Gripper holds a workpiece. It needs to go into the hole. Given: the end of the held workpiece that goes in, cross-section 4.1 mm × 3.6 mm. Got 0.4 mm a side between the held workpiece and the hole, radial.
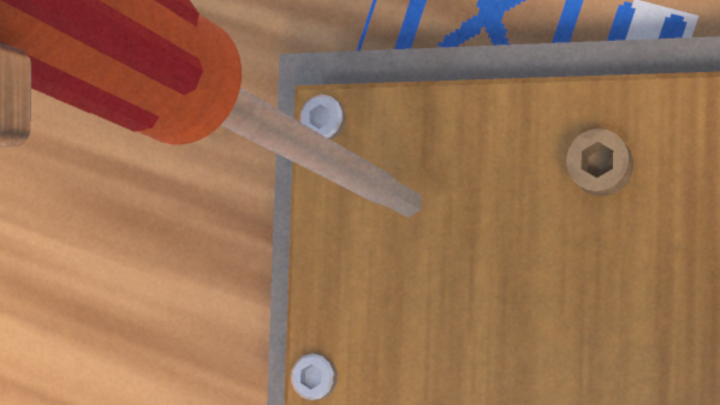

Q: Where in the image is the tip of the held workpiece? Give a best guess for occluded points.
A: x=409, y=203
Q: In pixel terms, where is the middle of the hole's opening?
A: x=597, y=159
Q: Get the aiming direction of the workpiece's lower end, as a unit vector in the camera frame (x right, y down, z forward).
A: [0.29, 0.11, 0.95]
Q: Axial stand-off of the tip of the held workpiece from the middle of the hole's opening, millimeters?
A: Can't tell exactly from nearly end-on: roughly 0 to 13 mm. A side view would settle it.
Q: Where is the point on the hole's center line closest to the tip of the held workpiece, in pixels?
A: x=588, y=150
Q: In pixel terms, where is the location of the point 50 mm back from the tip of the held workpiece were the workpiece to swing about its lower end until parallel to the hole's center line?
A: x=242, y=133
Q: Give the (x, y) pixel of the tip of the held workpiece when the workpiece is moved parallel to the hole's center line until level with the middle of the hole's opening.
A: x=425, y=209
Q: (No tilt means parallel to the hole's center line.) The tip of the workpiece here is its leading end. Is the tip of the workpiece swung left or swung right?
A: It's swung right.
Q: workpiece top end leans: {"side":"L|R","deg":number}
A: {"side":"L","deg":3}
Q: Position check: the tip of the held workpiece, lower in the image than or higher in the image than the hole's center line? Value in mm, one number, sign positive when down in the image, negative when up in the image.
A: 6
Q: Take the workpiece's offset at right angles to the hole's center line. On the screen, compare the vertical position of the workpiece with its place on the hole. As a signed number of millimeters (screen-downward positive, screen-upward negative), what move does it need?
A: -6 mm
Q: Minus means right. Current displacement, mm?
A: 25 mm
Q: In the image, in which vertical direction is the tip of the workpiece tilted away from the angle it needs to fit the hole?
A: Down
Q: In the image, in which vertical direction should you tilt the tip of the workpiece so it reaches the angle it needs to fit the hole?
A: Up
